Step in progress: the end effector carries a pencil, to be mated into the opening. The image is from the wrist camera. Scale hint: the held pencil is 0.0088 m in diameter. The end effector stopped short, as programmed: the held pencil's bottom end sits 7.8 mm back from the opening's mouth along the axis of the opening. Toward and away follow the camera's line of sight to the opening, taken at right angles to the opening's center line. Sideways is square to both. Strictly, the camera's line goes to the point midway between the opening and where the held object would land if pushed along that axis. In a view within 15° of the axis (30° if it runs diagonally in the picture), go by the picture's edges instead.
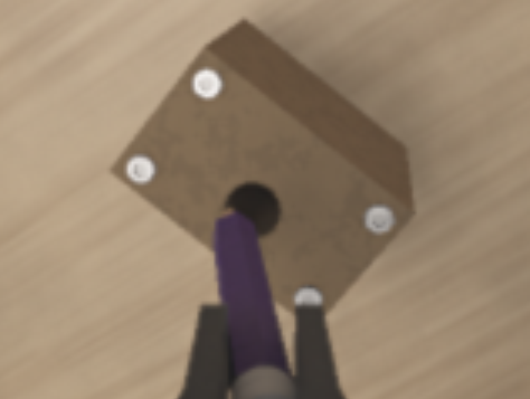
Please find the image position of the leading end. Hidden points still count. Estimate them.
(229, 210)
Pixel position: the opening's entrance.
(252, 211)
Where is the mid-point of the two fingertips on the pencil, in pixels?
(261, 346)
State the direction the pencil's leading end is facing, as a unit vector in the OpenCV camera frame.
[-0.09, -0.22, 0.97]
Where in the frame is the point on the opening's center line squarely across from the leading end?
(247, 222)
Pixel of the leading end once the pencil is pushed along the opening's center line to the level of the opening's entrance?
(234, 200)
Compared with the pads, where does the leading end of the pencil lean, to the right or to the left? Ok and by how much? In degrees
5 degrees left
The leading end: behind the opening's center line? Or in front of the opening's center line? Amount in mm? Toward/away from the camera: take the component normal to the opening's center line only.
1 mm in front
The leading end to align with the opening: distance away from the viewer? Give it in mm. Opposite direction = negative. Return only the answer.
1
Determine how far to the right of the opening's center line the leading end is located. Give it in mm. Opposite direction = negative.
-5
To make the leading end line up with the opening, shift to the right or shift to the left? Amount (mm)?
5 mm right
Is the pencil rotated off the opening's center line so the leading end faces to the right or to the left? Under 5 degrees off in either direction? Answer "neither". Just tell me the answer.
Left
